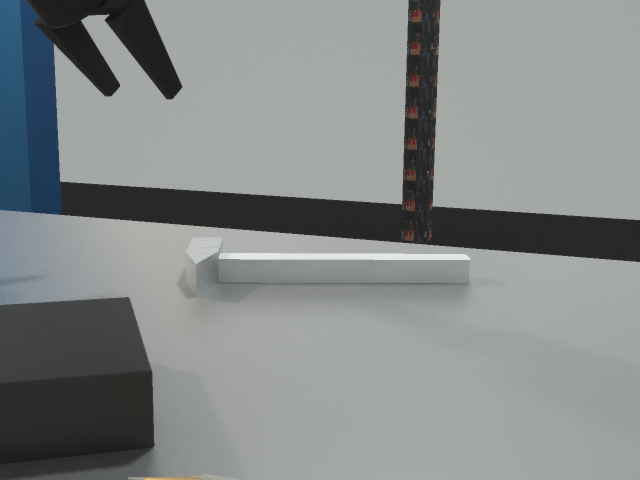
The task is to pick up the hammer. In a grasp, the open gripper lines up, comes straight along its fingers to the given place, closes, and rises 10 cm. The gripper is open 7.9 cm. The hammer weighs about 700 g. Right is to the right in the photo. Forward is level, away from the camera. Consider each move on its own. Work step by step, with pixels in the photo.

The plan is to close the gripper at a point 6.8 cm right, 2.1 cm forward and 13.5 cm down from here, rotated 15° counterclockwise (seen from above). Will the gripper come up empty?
Open fingertips: (187, 233) and (259, 241)
Their height above the table: 3.6 cm
Way in: clear.
Between the pads: nothing. They close 0.1 cm short of it.
Answer: Yes.

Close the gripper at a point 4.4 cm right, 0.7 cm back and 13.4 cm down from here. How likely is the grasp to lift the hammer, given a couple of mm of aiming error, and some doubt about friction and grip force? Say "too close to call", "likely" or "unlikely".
Open fingertips: (165, 235) and (224, 247)
Their height above the table: 3.8 cm
Way in: clear.
Between the pads: nothing. They close 0.4 cm short of it.
Answer: unlikely
